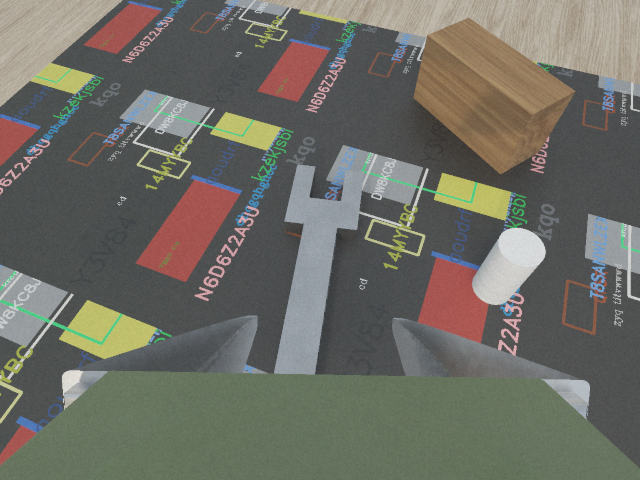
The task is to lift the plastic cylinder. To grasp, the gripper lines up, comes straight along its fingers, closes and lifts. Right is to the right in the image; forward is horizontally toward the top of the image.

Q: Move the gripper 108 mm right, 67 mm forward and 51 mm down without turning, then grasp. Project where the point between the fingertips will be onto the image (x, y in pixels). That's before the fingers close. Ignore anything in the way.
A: [511, 244]

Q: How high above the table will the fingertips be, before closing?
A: 29 mm

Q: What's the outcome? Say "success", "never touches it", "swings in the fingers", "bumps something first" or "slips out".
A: success
